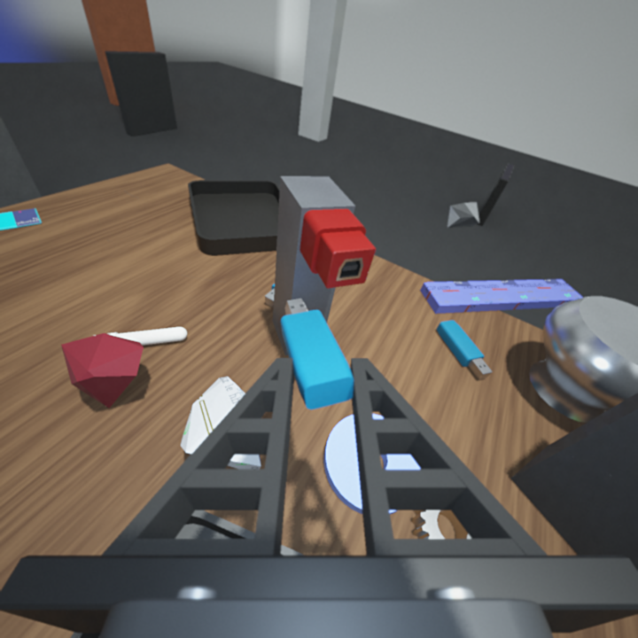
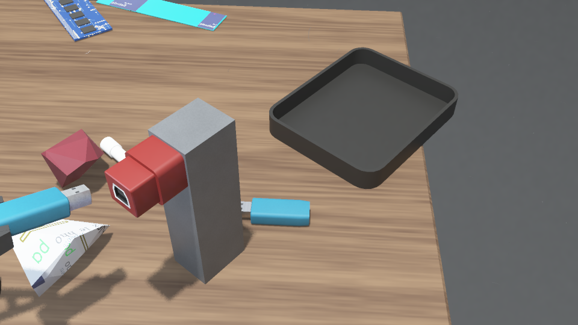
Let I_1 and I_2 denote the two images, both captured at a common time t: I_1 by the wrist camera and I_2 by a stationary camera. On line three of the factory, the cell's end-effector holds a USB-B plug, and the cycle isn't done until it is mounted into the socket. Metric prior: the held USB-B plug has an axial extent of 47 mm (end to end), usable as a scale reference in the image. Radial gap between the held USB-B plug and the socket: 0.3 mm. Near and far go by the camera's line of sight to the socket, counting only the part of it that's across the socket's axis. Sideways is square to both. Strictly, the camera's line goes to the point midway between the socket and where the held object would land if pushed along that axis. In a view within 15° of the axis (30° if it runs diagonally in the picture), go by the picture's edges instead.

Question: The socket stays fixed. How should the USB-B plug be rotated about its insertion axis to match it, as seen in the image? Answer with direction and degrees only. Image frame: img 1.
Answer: clockwise 7 degrees
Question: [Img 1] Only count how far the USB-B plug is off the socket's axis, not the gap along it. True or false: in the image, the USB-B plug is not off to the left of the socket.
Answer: False
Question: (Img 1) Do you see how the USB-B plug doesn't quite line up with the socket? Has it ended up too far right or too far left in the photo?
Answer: It's ended up too far left.
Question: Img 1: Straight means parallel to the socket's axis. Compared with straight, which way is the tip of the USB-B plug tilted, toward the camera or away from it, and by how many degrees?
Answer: Away from the camera, 16°
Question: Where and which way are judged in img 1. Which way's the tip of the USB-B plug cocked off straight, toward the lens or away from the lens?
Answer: Away
